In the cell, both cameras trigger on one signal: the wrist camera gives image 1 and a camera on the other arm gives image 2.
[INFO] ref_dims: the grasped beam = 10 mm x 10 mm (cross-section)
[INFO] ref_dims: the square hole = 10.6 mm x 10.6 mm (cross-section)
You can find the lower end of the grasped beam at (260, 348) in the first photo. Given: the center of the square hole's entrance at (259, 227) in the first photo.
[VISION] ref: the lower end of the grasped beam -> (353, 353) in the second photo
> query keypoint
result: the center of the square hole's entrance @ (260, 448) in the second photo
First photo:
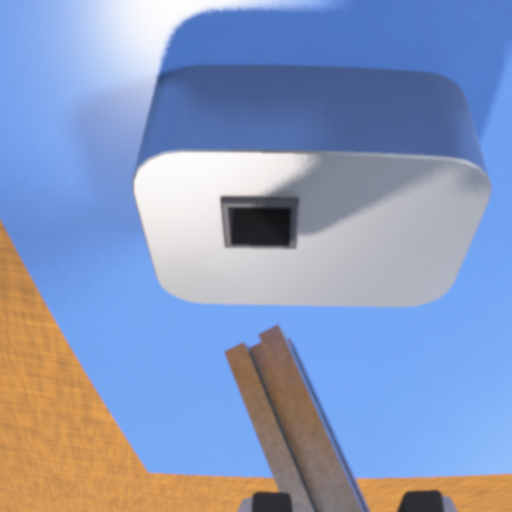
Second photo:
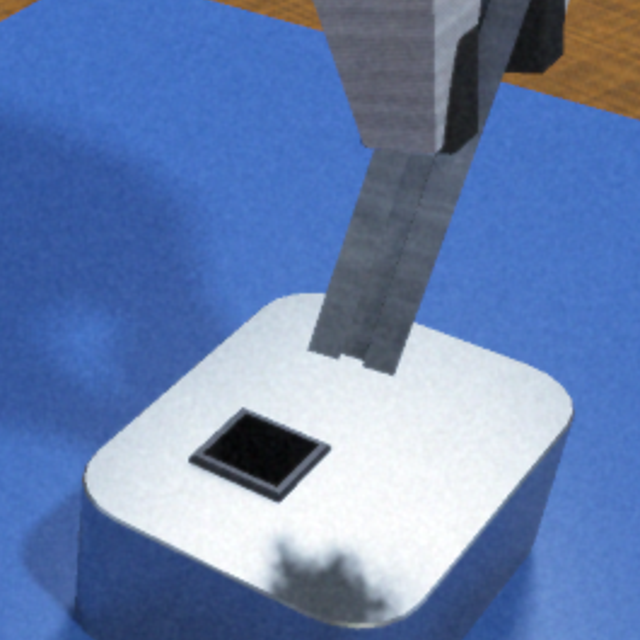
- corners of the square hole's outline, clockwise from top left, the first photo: (227, 206), (291, 207), (289, 246), (230, 245)
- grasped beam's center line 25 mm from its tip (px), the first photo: (317, 482)

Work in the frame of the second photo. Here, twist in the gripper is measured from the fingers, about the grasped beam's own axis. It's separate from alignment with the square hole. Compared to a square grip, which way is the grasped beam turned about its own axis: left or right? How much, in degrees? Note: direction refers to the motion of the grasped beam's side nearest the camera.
right, 18°

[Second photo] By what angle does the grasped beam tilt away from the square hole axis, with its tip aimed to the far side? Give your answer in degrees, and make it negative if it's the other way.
-20

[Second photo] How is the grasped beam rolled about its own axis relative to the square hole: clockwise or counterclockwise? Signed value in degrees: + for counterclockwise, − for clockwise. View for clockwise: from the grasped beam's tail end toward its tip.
19

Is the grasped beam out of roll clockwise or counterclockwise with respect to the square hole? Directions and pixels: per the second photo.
counterclockwise
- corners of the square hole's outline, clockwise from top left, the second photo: (202, 453), (245, 412), (319, 444), (276, 487)

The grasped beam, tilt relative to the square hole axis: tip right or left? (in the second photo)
left
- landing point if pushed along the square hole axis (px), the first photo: (263, 259)
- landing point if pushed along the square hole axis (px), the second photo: (329, 475)
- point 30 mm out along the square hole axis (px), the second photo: (291, 244)
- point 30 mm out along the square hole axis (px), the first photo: (253, 388)
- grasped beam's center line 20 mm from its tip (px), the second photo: (411, 184)

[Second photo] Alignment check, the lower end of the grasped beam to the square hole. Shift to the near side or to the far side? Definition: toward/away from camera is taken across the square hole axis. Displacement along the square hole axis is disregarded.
far side

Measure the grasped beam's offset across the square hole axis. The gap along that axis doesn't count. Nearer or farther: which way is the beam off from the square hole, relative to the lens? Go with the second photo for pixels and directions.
Nearer
